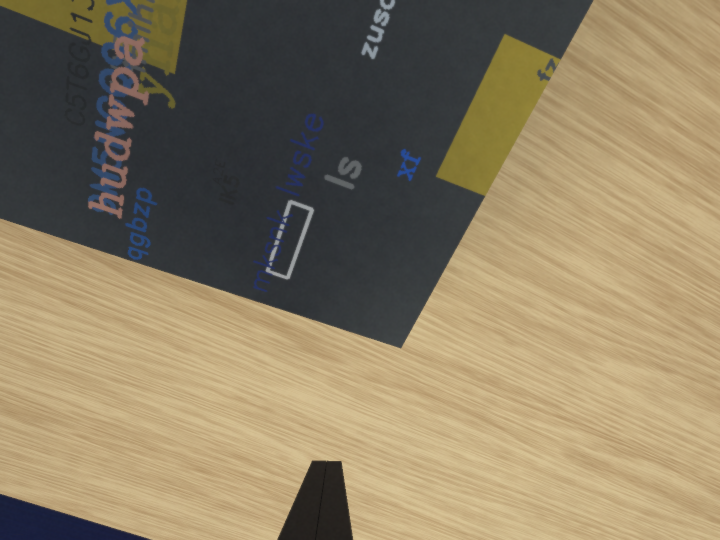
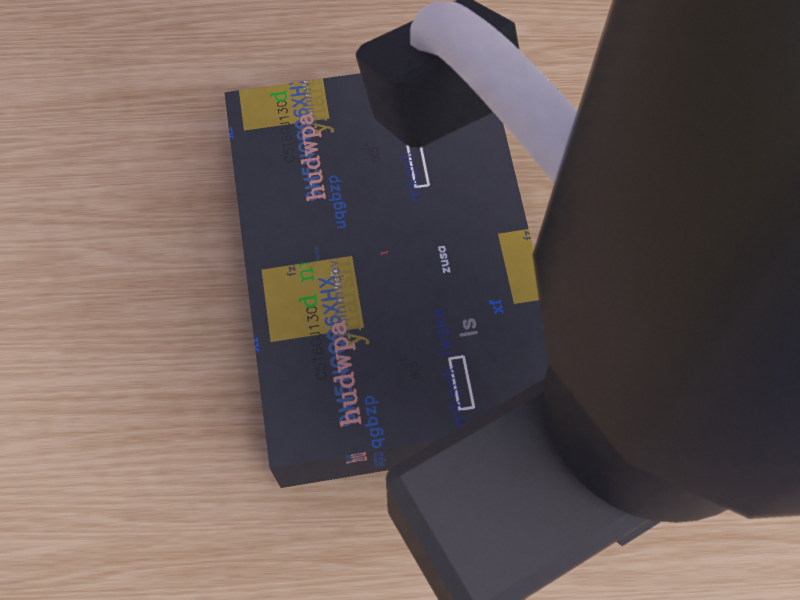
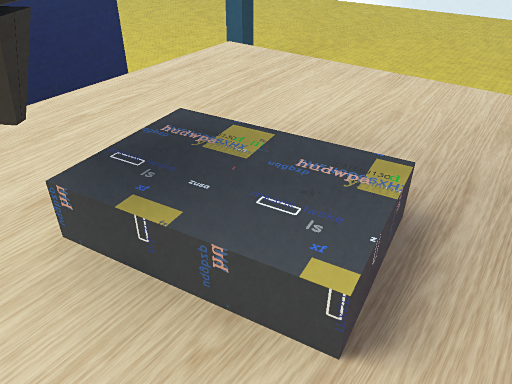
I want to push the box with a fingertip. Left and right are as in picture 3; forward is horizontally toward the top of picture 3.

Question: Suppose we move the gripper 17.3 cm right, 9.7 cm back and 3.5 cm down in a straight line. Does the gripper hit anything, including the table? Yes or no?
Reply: Yes
